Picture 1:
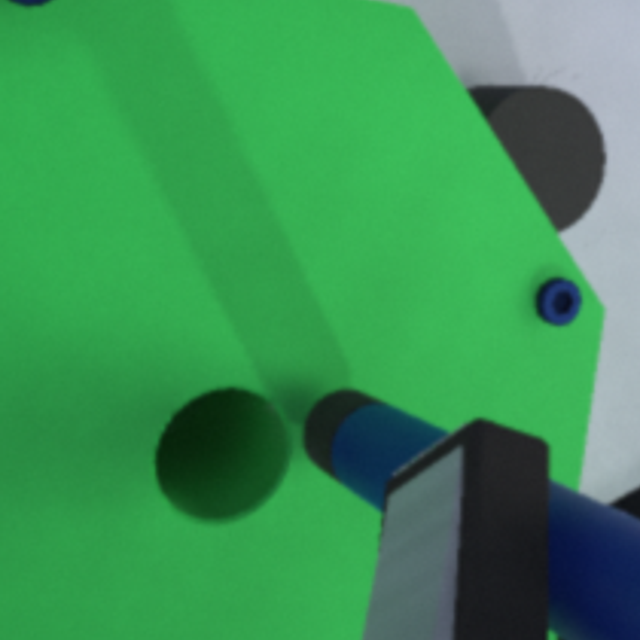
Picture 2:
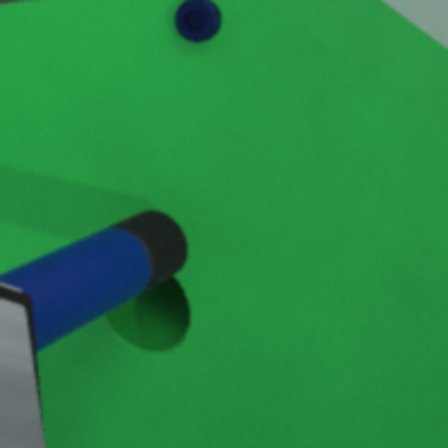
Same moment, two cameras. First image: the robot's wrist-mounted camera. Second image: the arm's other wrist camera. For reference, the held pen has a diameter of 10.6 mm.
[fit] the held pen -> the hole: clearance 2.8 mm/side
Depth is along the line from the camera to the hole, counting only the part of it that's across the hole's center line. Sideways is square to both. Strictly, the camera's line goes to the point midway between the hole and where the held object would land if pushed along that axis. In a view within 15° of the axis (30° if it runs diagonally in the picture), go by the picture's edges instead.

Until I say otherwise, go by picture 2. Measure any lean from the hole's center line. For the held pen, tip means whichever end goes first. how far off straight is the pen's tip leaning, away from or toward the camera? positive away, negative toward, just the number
-3°
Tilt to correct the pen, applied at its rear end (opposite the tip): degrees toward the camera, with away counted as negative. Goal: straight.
3°
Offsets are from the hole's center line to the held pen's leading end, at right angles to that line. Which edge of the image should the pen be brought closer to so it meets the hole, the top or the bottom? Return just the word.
bottom
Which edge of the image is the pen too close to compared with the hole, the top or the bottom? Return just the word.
top
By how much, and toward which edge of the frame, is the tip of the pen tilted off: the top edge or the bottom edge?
4° toward the bottom edge
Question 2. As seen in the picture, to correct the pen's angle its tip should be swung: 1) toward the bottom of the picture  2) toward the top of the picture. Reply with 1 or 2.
2
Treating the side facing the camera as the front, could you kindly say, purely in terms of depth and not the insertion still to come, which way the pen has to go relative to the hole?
Toward the back
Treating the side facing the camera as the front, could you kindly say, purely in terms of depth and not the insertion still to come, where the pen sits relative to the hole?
In front of it
